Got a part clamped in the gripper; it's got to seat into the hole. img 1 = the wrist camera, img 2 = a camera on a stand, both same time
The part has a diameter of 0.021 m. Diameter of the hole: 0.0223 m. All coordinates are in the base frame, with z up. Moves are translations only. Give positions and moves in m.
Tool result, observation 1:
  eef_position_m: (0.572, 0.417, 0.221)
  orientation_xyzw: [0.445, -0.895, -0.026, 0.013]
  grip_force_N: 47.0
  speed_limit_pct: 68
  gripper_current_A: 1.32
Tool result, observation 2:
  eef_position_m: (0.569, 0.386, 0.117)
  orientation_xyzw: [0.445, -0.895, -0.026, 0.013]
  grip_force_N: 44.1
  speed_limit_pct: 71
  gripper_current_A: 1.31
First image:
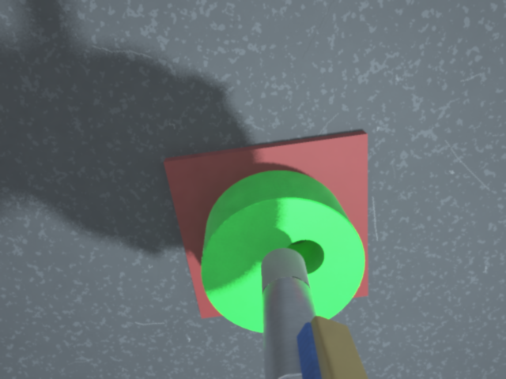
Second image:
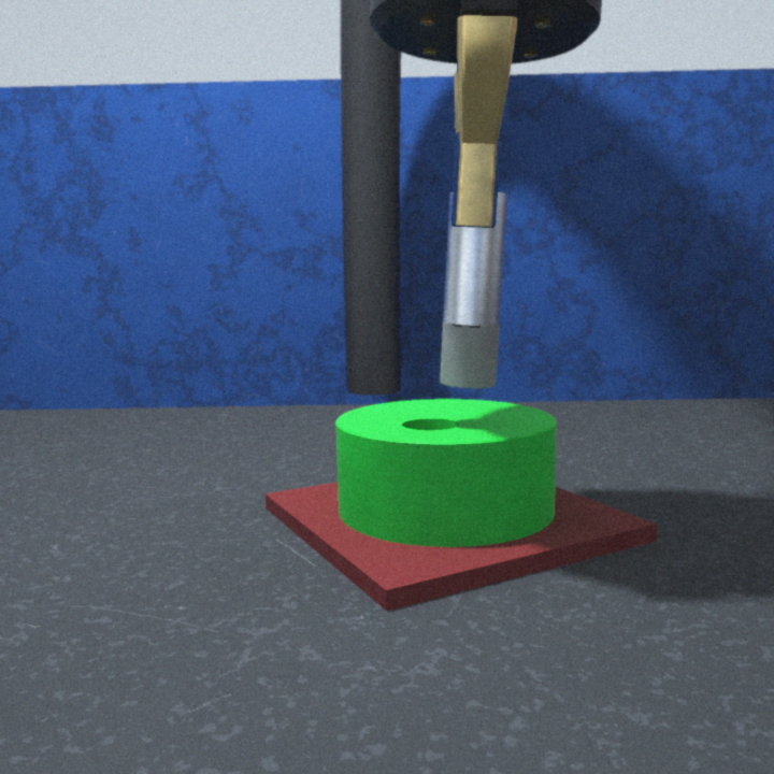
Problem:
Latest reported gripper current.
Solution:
1.31 A
